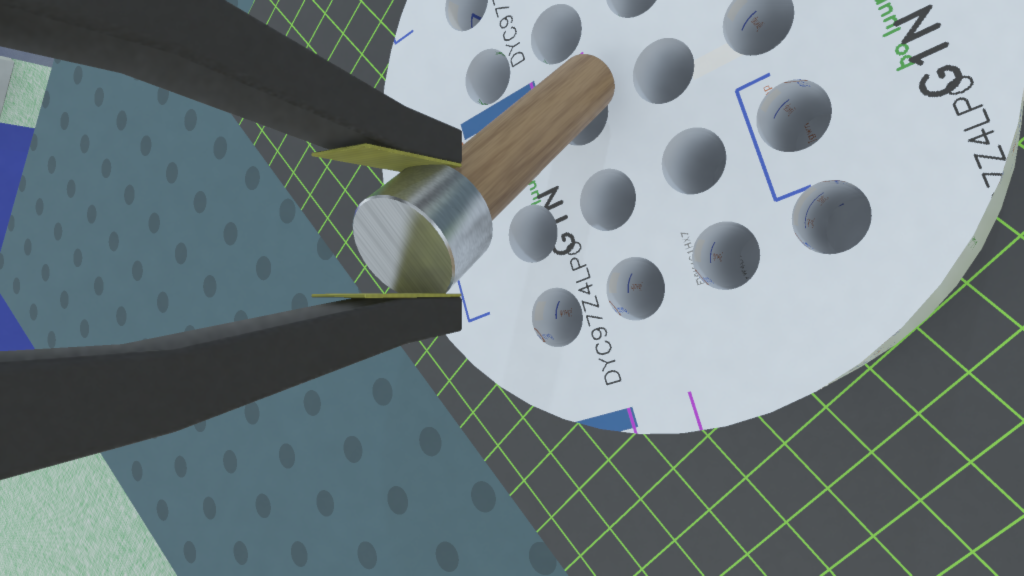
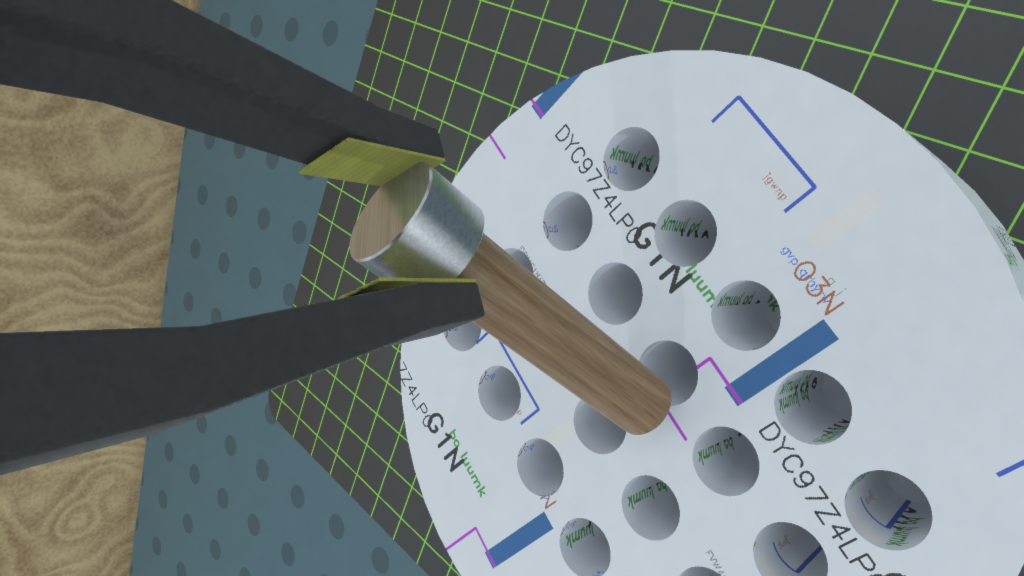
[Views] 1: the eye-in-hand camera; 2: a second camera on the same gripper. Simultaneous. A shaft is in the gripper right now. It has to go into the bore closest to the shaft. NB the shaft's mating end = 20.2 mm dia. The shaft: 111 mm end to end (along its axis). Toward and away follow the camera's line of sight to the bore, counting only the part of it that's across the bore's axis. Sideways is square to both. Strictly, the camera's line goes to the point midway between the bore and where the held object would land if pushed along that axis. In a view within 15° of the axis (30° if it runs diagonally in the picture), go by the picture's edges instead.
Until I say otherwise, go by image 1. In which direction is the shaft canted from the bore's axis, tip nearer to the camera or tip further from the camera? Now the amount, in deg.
Further, 18°
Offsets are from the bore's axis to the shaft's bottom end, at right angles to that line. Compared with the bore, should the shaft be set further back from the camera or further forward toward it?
Further back
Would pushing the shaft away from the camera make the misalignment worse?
No
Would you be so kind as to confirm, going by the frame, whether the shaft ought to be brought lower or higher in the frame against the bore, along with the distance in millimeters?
Lower, 11.2 mm
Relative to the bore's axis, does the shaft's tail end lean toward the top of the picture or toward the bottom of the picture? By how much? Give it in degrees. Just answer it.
Down, 29°
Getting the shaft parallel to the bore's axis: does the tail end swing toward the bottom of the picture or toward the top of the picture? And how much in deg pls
Up, 29°
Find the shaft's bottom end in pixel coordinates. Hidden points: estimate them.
[588, 81]
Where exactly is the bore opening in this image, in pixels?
[580, 115]
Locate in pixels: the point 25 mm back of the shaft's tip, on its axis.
[557, 110]
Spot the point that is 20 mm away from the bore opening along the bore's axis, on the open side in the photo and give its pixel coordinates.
[551, 103]
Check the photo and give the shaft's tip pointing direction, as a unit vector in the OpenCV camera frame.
[0.47, -0.55, 0.69]
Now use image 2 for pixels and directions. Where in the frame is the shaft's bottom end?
[646, 407]
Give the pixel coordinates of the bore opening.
[667, 373]
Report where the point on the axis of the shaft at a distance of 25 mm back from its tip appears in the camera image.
[600, 372]
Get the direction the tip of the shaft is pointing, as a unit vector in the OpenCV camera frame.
[0.66, 0.52, 0.55]
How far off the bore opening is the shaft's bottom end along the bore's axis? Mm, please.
7.1 mm
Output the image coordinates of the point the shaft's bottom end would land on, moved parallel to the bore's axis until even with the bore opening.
[656, 404]
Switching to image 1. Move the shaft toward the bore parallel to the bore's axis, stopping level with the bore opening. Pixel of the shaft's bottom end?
[598, 86]
